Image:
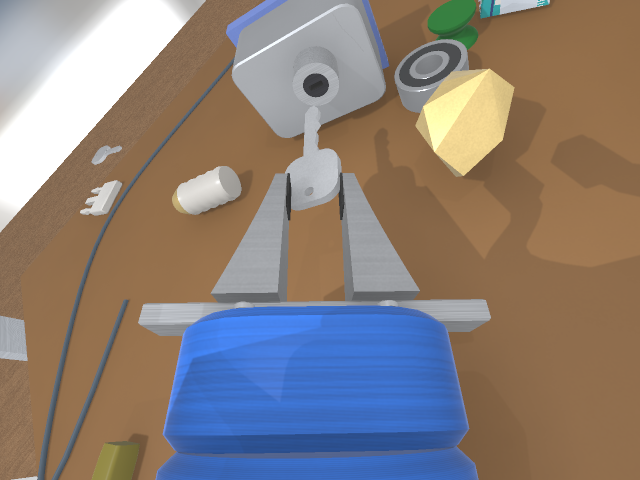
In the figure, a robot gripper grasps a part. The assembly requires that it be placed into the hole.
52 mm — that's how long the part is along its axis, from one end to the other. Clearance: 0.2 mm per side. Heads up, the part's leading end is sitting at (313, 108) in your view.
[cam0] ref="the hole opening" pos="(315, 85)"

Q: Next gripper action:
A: Move the part 1.4 mm to the right and 3.6 mm away from the viewer. Then guide it straight in.
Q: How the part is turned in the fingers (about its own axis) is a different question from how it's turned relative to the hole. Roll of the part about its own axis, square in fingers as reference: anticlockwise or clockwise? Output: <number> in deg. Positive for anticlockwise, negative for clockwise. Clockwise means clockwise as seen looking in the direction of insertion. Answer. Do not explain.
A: 28
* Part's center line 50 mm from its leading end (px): (311, 198)
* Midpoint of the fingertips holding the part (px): (314, 181)
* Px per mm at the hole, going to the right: 2.0
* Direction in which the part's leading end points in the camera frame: [0.01, -0.87, 0.49]
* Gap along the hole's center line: 21.8 mm
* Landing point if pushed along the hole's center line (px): (312, 78)
